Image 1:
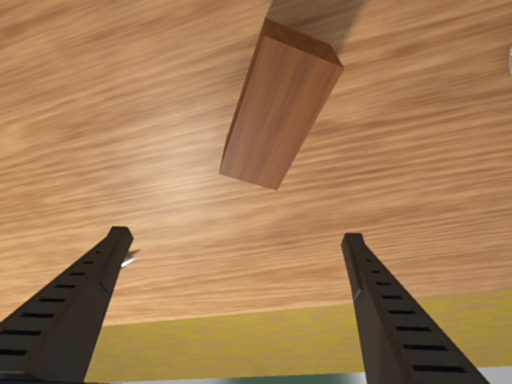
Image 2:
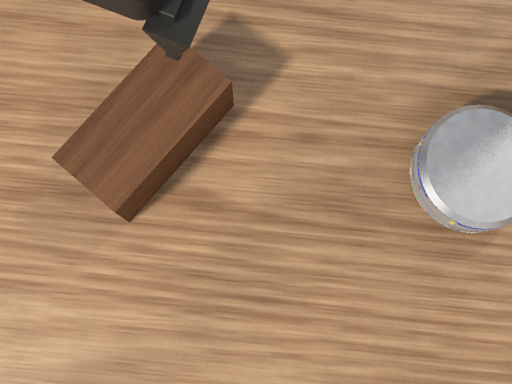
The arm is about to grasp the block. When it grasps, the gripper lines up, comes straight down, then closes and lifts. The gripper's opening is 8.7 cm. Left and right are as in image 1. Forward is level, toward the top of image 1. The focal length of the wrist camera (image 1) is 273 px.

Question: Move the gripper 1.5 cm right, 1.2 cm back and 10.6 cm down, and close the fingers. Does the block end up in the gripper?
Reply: No

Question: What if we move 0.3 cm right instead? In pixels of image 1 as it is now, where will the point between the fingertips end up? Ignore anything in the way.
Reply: [242, 235]

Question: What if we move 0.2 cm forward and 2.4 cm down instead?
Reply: [240, 193]
